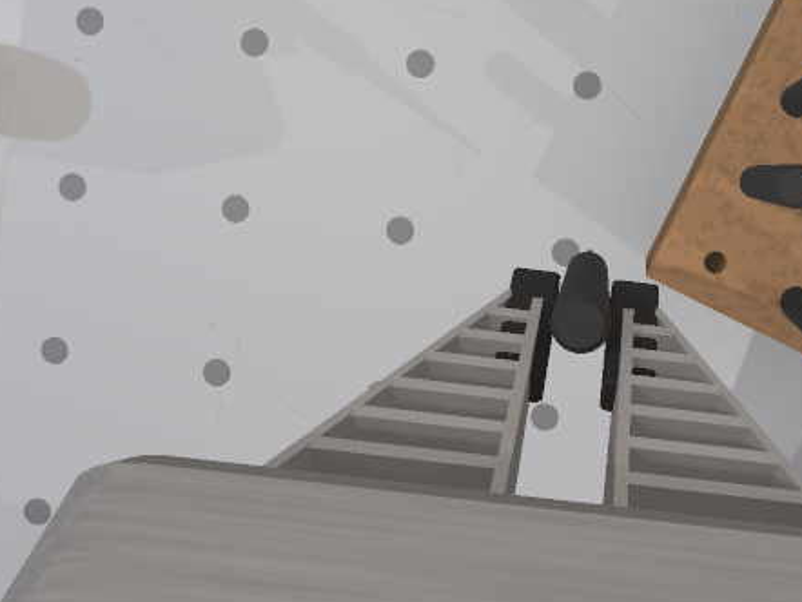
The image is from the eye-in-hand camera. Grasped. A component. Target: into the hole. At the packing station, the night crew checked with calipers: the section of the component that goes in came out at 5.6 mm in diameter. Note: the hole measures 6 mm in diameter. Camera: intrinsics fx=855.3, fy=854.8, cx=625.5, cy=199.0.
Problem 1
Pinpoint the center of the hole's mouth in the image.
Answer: [715, 262]

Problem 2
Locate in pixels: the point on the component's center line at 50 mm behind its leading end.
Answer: [587, 274]

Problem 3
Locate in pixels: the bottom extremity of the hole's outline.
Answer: [715, 273]

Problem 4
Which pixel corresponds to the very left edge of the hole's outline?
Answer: [704, 262]

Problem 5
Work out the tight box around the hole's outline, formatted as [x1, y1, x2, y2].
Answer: [704, 251, 726, 273]

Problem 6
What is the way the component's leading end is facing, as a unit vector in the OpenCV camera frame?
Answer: [-0.03, -0.04, 1.00]

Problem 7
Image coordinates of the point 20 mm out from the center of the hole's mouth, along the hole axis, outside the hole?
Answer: [722, 271]

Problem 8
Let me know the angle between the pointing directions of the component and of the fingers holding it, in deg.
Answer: 38 deg

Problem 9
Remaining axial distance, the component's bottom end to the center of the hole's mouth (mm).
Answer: Unclear when looking along the axis: roughly 0 to 17 mm. A side view would settle it.

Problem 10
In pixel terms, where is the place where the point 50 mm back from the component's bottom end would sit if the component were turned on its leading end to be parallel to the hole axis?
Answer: [574, 273]

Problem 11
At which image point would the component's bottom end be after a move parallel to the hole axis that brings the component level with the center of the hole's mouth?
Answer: [590, 250]

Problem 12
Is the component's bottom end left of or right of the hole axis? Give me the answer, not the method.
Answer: Left

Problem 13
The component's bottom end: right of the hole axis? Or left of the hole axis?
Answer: Left

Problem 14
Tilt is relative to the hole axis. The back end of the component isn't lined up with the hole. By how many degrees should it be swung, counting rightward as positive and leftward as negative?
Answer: -3°

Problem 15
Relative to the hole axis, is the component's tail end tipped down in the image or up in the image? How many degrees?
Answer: 0 deg

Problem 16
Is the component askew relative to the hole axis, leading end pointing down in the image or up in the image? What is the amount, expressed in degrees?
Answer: 0 deg

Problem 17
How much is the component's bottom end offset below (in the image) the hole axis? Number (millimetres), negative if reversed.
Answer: -3.1

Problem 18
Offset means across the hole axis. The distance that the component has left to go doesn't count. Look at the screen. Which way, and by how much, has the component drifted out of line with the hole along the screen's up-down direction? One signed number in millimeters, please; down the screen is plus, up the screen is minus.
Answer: -3.1 mm
